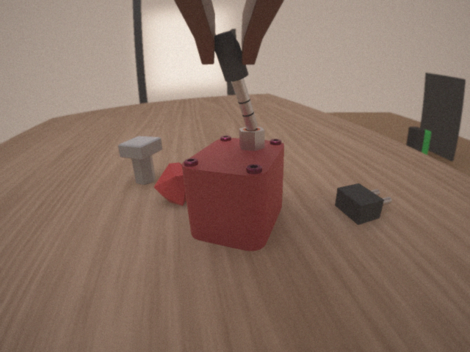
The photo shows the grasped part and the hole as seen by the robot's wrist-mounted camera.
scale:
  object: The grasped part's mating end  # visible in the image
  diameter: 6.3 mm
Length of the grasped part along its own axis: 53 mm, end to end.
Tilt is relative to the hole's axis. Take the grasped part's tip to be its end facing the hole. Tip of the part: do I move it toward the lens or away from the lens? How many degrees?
Toward the lens, 14.8°

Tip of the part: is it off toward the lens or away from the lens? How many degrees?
Away from the lens, 14.8°

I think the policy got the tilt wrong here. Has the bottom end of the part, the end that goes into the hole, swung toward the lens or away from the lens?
away

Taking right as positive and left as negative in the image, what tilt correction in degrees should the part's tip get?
-13.8°
